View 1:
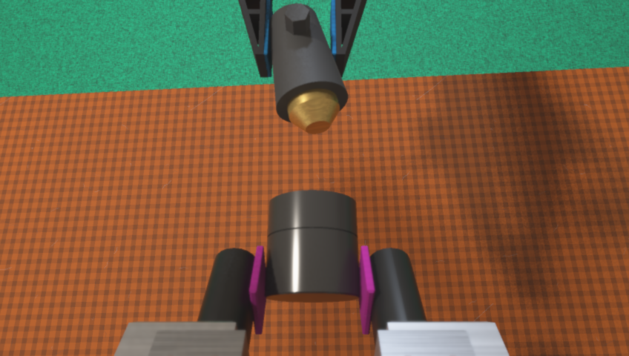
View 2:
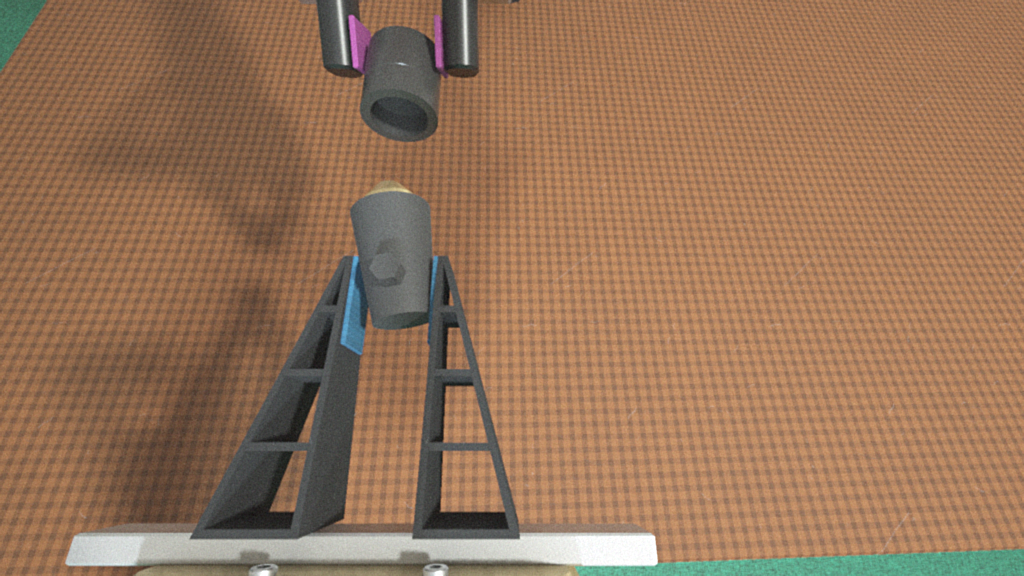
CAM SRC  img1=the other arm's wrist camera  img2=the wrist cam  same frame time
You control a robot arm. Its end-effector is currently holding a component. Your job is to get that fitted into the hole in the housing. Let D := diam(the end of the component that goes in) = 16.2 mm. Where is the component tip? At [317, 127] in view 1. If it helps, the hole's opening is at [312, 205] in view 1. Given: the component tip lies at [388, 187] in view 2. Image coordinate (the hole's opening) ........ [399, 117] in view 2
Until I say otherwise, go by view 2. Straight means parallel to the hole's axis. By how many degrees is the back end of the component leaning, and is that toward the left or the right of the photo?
11°, toward the right.
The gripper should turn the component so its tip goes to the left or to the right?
So the tip goes to the right.
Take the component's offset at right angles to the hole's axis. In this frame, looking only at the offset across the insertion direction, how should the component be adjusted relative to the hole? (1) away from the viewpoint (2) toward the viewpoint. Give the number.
2
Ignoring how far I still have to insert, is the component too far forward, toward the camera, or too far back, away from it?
It's too far back.
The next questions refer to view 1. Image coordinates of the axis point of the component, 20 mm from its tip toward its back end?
[305, 75]
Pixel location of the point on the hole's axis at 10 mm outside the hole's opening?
[312, 172]
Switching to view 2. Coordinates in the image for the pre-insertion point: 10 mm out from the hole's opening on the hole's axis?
[397, 143]
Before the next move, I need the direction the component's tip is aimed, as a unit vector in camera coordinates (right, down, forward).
[-0.20, -0.93, 0.31]
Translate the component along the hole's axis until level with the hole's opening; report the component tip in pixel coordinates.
[395, 119]
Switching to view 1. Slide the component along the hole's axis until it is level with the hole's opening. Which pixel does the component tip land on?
[318, 206]
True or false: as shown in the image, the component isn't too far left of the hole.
True
